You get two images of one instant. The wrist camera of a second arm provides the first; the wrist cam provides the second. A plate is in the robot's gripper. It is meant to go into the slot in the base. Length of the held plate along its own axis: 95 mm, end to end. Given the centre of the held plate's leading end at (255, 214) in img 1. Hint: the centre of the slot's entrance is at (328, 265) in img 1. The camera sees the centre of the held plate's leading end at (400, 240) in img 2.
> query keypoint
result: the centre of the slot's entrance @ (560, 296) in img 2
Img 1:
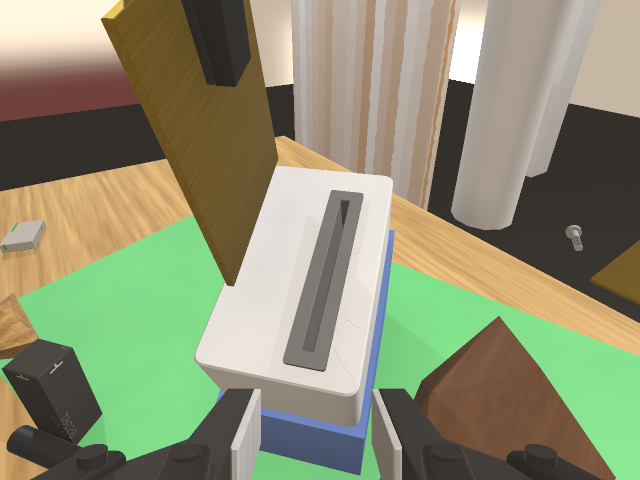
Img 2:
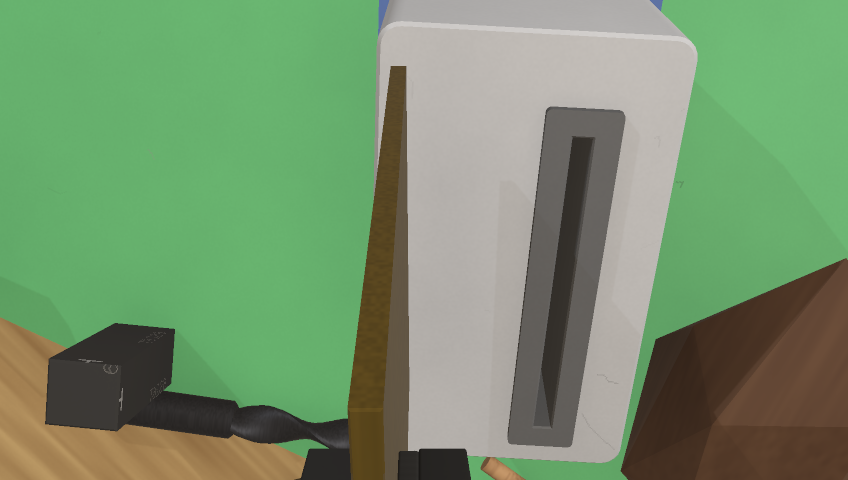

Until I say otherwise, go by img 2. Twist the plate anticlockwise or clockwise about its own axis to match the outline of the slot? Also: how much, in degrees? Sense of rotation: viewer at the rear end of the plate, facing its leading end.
3° clockwise
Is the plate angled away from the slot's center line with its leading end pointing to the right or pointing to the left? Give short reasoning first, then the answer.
Leading end at (400, 240)
50 mm back along its center line: (392, 401)
If it were straight, that would be at (382, 401)
The difference has a component of 9.6 px to the right
At about 6.97 px/mm, that's 9.6 / 6.97 = 1.4 mm
Its rear end leans asin(1.4 / 50) = 2° that way, so its leading end points to the left
=> left
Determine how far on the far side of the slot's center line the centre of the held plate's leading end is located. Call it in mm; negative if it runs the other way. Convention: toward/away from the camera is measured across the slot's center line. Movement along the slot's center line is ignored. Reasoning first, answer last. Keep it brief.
Img 2: leading end at (400, 240), slot at (560, 296)
Img 1: leading end at (255, 214), slot at (328, 265)
Let g be the gap along the axis, d the offset away from img 2's camera, and s the offset to the right in img 2
s ≈ -31.4 mm
In img 2 it looks -17.0 mm out along the axis: 0.53 g + 0.84 d + 0.14 s = -17.0
In img 1 it looks 24.7 mm out along the axis: 0.55 g - 0.82 d - 0.14 s = 24.7
Solving: g = 7.5 mm, d = -19.7 mm
=> -19.7
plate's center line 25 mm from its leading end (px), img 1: (243, 171)
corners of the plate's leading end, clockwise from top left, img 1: (272, 158), (278, 159), (234, 286), (227, 285)
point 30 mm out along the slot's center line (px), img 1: (322, 217)
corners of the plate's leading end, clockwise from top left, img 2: (390, 66), (406, 66), (409, 383), (396, 383)
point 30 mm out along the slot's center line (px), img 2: (580, 382)
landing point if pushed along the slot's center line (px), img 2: (402, 223)
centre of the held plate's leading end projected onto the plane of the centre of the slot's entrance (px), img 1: (259, 226)
